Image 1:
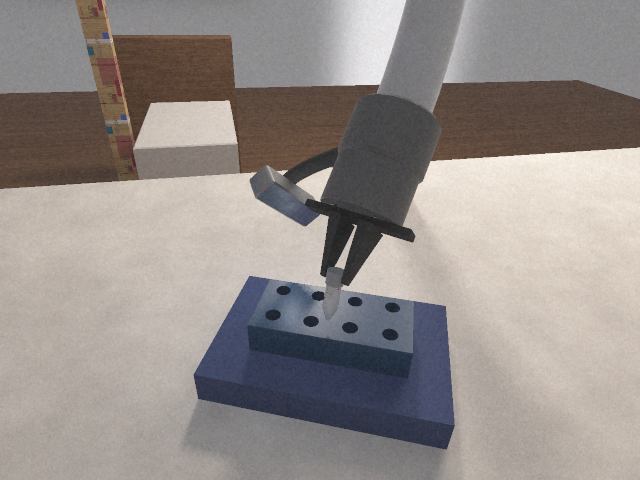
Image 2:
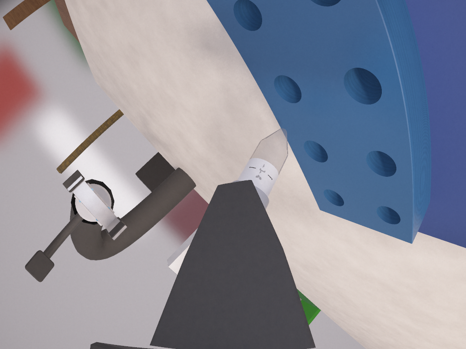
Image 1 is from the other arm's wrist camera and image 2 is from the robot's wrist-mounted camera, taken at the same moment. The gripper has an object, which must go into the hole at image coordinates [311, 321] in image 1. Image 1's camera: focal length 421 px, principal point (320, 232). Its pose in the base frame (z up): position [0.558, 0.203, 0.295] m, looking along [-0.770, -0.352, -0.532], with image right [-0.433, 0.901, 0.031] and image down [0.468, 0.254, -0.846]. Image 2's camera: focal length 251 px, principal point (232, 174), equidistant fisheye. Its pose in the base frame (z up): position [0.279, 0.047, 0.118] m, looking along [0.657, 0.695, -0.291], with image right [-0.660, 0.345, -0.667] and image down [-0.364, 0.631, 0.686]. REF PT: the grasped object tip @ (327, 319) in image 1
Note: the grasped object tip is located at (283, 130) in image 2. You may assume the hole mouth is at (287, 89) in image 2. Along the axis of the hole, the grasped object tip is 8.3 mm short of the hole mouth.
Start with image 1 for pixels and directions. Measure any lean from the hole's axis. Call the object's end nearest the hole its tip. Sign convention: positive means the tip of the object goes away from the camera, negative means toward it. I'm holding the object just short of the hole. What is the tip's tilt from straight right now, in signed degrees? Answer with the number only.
-13.9
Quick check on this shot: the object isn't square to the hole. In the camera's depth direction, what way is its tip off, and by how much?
Toward the camera, 13.9°
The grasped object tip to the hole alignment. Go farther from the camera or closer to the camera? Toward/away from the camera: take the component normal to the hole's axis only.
Farther
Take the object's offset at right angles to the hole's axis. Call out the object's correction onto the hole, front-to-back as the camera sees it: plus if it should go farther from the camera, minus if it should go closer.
+5.9 mm
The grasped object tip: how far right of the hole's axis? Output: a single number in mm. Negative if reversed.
13.1
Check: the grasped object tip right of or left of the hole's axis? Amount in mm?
13.1 mm right
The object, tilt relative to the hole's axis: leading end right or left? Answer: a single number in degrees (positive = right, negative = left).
-6.9
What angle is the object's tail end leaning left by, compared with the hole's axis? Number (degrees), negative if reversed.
-6.9
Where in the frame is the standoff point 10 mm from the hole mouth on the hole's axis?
(311, 311)
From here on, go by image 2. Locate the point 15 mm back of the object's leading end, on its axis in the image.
(268, 158)
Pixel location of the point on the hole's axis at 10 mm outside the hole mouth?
(271, 104)
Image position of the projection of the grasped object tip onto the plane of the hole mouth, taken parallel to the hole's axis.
(294, 118)
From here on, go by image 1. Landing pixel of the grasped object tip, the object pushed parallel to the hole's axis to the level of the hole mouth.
(327, 327)
